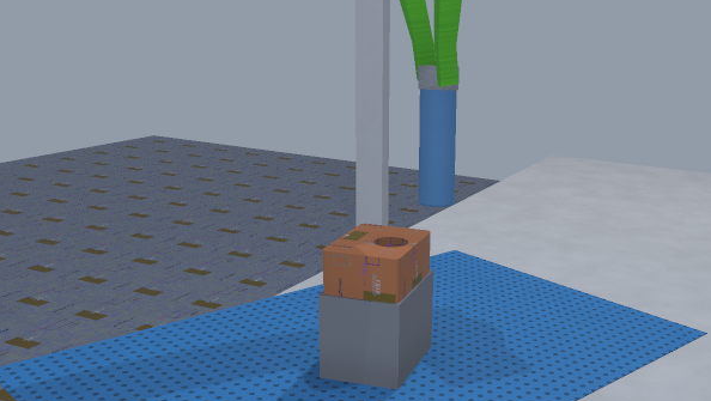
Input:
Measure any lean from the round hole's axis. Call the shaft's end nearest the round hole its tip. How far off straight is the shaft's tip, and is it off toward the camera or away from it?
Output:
4.5°, toward the camera
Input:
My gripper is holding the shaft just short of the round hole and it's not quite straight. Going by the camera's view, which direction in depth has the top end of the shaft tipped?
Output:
Away from the camera
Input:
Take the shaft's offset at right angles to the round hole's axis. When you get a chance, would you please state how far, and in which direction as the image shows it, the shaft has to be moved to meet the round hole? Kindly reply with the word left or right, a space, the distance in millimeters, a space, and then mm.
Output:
left 35.8 mm
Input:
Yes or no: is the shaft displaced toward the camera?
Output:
Yes
